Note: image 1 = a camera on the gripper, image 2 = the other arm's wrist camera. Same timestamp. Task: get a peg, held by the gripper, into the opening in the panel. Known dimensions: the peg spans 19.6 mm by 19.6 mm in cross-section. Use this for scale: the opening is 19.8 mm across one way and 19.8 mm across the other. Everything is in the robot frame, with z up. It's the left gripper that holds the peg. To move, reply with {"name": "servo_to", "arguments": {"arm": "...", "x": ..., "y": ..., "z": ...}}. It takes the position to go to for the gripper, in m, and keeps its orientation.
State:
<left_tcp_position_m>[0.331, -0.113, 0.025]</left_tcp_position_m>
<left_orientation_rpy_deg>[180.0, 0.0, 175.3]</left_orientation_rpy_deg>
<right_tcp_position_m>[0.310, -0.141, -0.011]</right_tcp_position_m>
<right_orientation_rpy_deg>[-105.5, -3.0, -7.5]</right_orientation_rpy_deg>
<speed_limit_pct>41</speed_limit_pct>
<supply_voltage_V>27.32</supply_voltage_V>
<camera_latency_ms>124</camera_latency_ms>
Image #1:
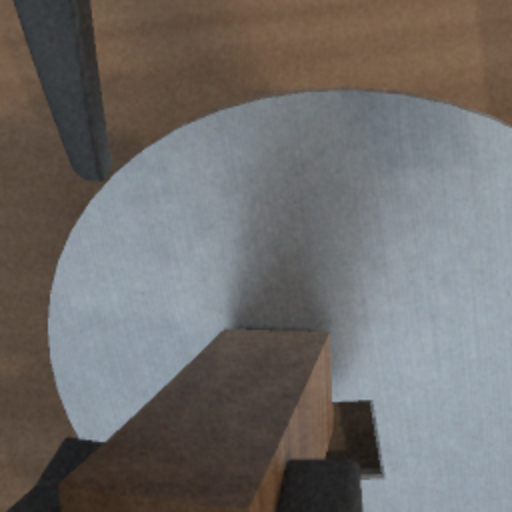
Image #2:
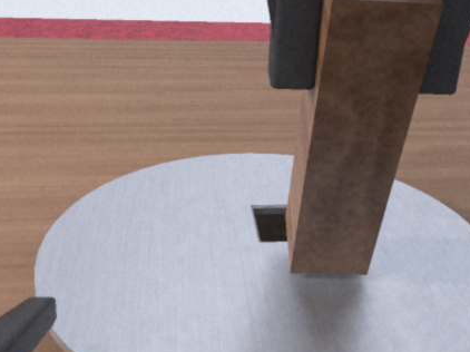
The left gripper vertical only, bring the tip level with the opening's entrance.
{"name": "servo_to", "arguments": {"arm": "left", "x": 0.331, "y": -0.113, "z": 0.021}}

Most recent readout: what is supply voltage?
27.32 V
